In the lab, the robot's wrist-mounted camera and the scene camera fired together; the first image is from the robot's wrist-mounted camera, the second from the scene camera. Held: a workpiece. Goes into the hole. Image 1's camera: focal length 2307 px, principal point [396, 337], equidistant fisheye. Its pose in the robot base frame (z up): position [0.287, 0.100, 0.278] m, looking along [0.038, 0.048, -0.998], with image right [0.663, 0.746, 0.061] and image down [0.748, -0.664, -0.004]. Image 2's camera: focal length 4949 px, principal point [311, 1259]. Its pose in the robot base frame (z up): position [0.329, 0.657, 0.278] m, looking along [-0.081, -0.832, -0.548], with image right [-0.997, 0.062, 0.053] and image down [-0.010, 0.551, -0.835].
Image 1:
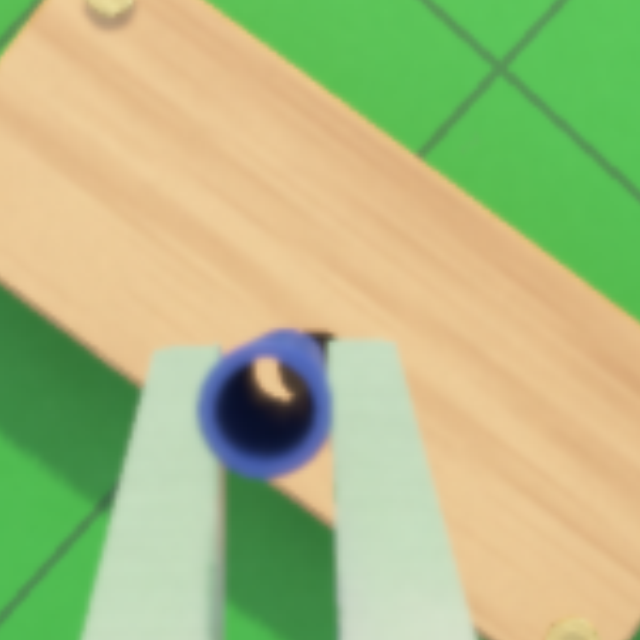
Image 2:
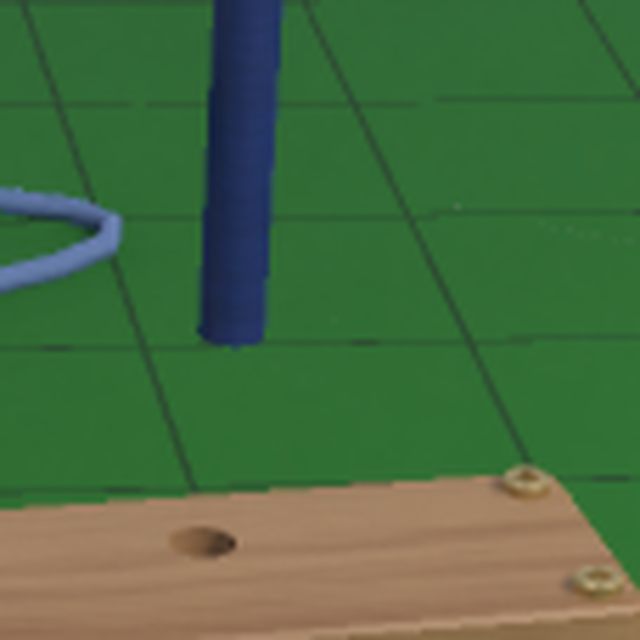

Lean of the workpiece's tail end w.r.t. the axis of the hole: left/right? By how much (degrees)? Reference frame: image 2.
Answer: 0 degrees
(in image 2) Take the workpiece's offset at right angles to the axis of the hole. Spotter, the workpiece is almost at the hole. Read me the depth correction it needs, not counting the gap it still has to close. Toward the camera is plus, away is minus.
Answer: +2.8 mm
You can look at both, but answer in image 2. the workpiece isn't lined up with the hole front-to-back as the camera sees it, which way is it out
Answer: back, away from the camera
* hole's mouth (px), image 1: [315, 367]
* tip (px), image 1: [285, 368]
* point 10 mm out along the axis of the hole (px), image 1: [317, 368]
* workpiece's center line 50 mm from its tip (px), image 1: [278, 383]
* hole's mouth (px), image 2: [201, 542]
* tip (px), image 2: [231, 334]
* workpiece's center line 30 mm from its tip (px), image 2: [243, 89]
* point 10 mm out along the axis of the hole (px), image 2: [205, 466]
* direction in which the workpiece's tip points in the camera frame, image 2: [-0.06, 0.85, 0.52]
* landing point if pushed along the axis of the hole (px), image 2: [221, 533]
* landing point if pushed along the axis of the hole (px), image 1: [282, 365]
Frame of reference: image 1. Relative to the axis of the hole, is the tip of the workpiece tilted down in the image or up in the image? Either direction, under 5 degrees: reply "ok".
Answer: ok
